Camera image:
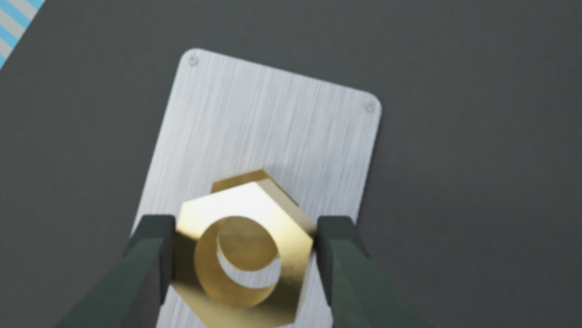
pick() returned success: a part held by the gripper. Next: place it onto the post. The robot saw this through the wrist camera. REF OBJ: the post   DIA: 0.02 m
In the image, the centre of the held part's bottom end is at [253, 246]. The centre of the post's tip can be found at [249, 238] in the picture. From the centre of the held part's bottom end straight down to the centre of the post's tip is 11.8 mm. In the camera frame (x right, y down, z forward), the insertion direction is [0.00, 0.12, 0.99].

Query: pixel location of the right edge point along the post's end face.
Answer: [281, 237]
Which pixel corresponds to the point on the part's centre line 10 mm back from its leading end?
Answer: [244, 254]
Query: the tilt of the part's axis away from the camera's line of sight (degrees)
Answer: 17
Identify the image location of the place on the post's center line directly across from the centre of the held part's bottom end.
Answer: [250, 246]
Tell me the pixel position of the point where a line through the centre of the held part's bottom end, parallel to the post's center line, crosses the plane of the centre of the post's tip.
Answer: [253, 238]
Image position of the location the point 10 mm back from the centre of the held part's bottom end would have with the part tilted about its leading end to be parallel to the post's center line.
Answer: [254, 255]
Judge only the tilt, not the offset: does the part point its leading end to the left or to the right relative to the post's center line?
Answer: Right
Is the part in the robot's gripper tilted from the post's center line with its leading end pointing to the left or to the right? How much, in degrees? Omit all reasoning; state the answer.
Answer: 14° right
